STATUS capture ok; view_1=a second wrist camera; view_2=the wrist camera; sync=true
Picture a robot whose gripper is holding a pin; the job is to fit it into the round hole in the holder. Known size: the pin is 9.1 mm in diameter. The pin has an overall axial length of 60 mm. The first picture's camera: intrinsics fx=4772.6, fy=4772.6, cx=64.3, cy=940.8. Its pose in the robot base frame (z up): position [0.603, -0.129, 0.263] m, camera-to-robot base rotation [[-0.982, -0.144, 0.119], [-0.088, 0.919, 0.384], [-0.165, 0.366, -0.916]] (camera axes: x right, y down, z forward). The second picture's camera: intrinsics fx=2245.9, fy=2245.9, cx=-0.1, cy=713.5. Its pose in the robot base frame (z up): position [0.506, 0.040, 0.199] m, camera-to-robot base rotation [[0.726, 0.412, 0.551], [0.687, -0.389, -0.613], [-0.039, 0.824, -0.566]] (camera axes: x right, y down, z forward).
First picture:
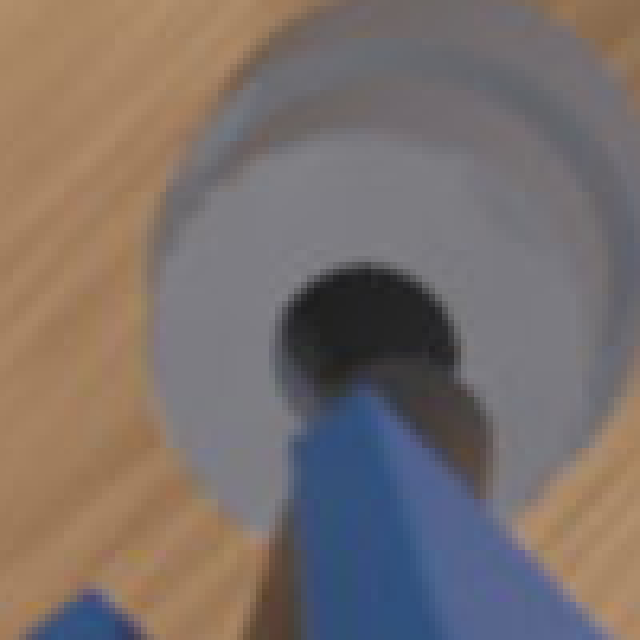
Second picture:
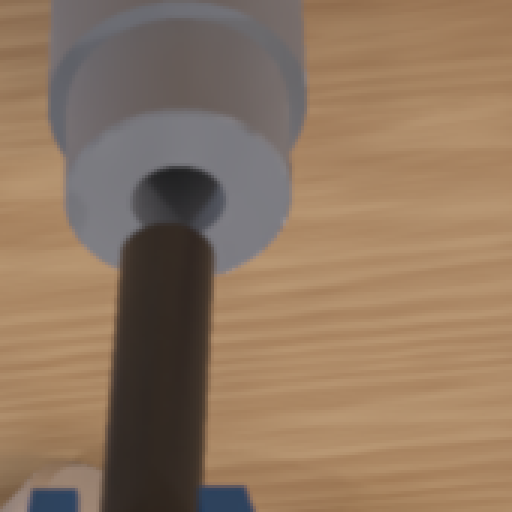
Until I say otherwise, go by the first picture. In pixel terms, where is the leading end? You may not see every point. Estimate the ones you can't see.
(401, 444)

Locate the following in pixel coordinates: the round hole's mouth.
(365, 356)

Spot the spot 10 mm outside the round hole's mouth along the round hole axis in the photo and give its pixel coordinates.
(343, 408)

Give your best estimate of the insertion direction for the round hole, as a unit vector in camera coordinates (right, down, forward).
[0.16, -0.37, 0.92]

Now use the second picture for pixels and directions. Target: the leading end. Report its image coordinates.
(168, 249)

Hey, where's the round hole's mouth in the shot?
(178, 201)

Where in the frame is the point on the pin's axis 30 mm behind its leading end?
(152, 488)

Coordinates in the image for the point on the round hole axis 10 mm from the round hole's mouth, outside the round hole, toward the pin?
(178, 273)

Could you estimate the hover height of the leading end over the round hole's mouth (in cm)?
1.00 cm

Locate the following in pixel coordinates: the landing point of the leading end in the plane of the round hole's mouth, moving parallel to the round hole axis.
(167, 177)

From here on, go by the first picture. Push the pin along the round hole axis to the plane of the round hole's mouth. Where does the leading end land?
(421, 390)

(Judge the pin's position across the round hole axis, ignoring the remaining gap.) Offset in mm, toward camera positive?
-0.6 mm

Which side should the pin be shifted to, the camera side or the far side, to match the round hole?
The camera side, 0.6 mm.
